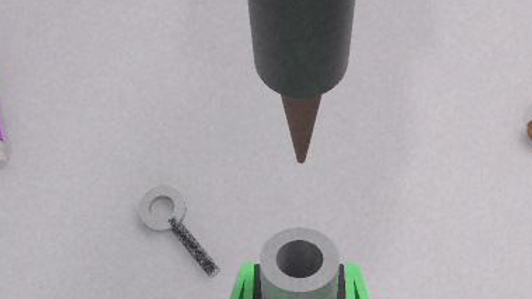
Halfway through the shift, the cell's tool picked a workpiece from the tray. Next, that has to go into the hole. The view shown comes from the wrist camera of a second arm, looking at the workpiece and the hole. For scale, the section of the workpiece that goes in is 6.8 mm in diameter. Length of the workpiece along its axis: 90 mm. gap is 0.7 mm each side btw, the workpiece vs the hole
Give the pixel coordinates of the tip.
x=301, y=159
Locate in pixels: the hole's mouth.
x=299, y=258
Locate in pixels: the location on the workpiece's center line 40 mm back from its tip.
x=301, y=12
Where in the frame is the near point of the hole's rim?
x=299, y=278
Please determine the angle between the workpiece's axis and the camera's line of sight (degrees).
23°
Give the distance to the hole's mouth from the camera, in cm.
13.0 cm
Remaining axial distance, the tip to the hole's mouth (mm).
21.0 mm
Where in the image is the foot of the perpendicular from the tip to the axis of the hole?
x=300, y=175
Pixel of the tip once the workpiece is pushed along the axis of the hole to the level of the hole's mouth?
x=300, y=243
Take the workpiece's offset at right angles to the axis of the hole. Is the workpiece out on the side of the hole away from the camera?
Yes
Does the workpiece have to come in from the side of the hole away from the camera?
Yes
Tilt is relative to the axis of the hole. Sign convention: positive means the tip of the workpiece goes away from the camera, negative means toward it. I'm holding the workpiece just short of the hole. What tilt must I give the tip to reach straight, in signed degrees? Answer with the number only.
-21
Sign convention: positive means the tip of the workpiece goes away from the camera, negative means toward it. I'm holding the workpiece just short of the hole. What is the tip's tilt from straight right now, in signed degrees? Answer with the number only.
21
